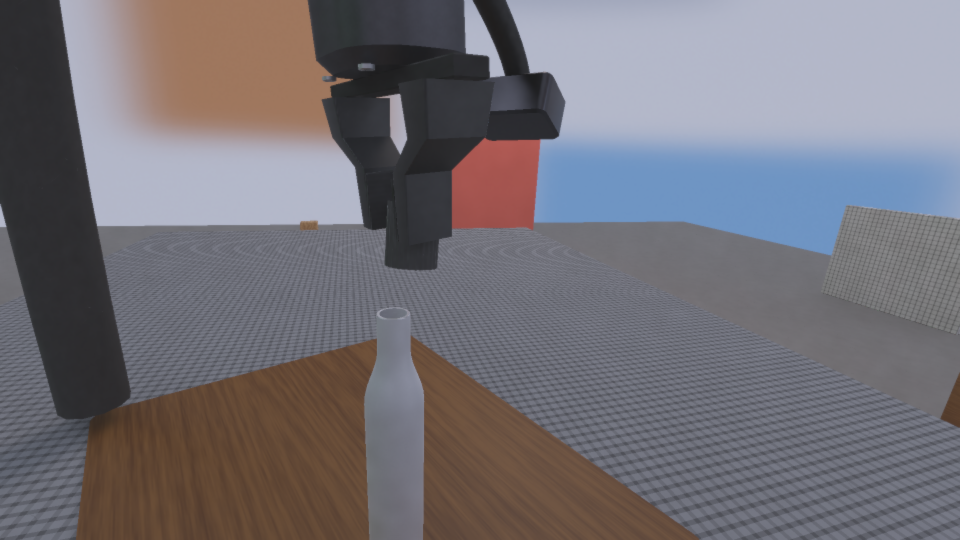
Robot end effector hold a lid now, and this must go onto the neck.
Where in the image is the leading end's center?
[411, 266]
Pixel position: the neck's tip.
[393, 313]
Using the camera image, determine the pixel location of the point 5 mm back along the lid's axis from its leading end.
[411, 254]
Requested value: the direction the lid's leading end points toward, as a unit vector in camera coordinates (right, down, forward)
[-0.08, 0.99, 0.14]
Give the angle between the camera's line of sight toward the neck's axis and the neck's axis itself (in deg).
67.7°
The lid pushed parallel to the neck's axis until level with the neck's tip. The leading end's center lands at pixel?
[411, 319]
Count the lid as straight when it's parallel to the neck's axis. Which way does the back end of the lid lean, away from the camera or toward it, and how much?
Away from the camera, 7.8 degrees.
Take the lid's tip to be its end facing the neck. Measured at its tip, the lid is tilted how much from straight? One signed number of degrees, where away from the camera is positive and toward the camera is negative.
-7.8°
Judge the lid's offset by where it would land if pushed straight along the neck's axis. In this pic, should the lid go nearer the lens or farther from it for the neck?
Farther
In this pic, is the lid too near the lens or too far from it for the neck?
Too near
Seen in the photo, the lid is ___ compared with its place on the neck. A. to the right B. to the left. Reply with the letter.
A
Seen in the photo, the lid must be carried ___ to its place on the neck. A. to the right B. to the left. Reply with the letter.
B
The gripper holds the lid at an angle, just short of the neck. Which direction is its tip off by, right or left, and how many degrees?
Left, 3.4 degrees
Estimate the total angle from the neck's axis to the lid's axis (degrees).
8.6°
